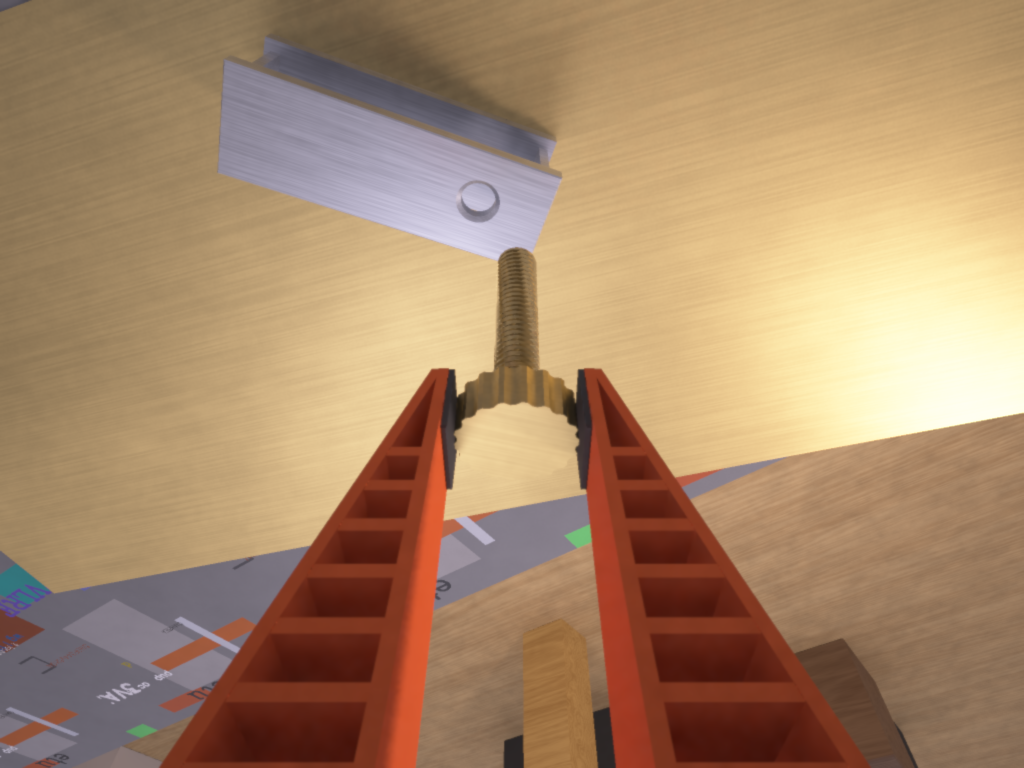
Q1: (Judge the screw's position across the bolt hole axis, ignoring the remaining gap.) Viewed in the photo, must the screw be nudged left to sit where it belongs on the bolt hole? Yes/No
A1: Yes
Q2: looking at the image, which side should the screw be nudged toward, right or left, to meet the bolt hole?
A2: left
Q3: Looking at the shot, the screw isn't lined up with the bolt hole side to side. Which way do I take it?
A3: Left
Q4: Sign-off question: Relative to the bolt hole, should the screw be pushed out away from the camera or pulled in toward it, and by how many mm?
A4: In toward the camera, 0.6 mm
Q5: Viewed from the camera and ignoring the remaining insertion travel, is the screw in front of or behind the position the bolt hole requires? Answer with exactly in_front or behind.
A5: behind
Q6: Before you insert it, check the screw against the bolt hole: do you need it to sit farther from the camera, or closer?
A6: Closer
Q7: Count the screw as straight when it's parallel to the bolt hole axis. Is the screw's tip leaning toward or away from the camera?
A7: It's leaning toward the camera.
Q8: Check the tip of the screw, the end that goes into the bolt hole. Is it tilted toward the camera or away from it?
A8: Toward the camera
